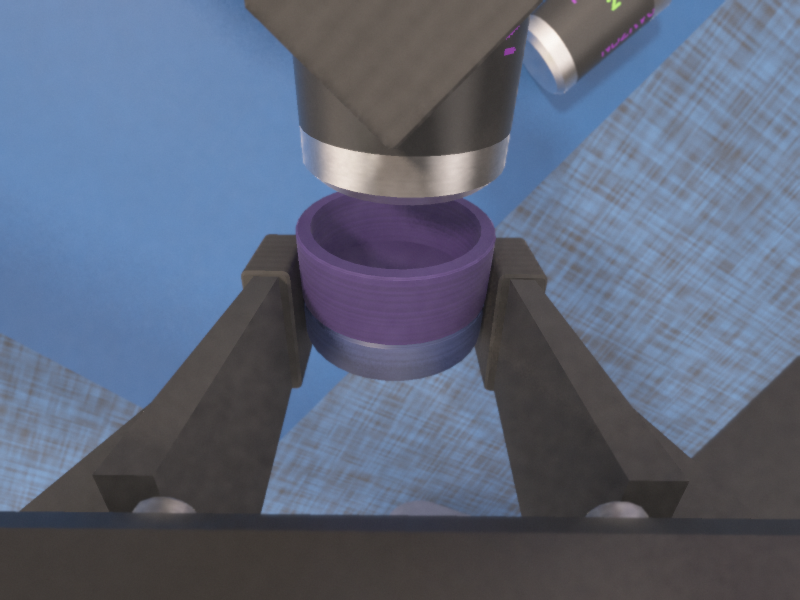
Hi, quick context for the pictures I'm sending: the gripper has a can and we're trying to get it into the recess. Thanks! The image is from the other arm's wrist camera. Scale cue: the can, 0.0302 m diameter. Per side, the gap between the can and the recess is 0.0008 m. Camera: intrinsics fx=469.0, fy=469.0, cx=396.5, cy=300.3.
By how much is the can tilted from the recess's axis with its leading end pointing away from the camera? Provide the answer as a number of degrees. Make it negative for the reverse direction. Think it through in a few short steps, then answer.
If it were straight, the can would be seen about 69° from end-on
It's seen about 69° from end-on
Its rear end leans 69 - 69 = 0°
So: 0
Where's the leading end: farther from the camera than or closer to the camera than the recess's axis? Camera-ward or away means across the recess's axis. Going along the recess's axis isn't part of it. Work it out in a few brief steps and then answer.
Leading end at [403, 168], recess at [396, 222]
Gap along the axis ≈ 14.2 mm
Pushed straight in, it lands at [400, 247]
Its miss has a component of 24.8 px closer to the camera
Scale that way ≈ 2.71 px/mm
Offset = 24.8 / 2.71 = 9.2 mm
So: closer
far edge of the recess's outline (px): [397, 188]
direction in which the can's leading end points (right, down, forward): [-0.03, 0.80, 0.60]
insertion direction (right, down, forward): [-0.03, 0.80, 0.60]
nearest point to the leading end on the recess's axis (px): [398, 147]
